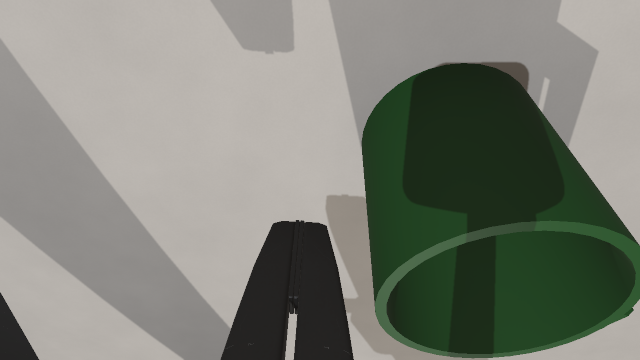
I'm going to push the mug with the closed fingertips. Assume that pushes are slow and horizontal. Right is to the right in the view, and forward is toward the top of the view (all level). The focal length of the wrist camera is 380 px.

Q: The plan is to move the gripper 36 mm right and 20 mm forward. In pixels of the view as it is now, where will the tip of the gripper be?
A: (408, 193)

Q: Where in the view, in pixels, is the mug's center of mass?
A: (475, 200)

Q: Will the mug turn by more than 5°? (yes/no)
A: yes
